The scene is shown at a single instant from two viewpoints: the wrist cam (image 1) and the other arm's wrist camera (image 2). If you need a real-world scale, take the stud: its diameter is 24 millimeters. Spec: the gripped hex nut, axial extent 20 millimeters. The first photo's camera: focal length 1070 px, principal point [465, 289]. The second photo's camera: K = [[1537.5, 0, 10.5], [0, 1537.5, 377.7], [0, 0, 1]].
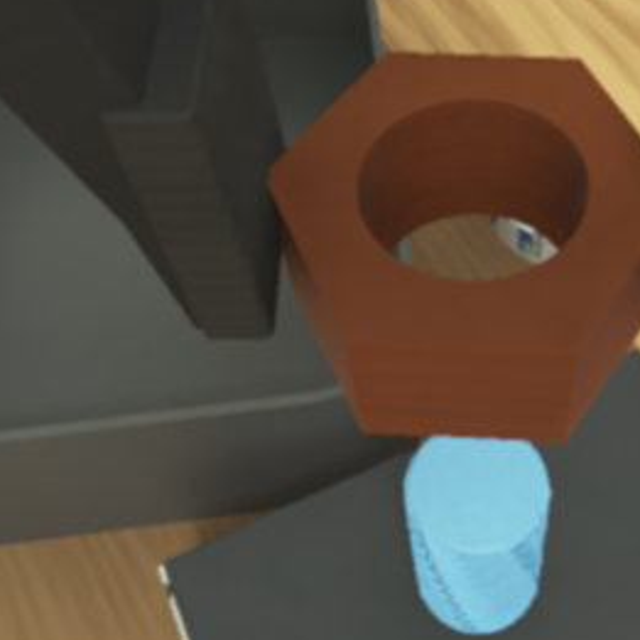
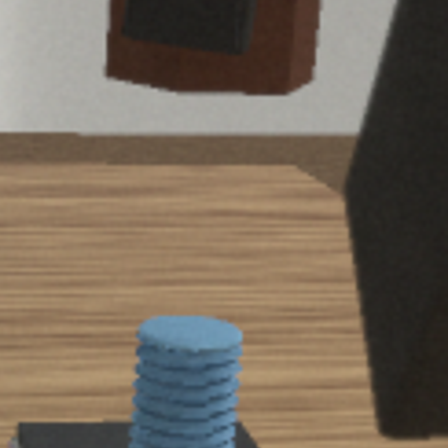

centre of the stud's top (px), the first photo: [477, 483]
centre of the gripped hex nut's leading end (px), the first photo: [474, 294]
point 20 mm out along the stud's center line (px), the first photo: [476, 426]
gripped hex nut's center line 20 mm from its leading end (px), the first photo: [472, 186]
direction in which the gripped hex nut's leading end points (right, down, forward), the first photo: [0.01, 0.56, 0.83]
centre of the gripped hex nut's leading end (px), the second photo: [209, 80]
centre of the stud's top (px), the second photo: [190, 329]
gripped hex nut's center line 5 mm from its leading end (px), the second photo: [211, 55]
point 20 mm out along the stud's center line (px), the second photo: [197, 240]
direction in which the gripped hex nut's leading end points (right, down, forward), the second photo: [-0.04, 0.94, 0.33]
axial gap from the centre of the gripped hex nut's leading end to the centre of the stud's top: 54.4 mm
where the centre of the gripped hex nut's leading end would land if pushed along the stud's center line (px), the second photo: [190, 329]
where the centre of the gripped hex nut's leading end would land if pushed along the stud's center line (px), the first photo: [476, 483]
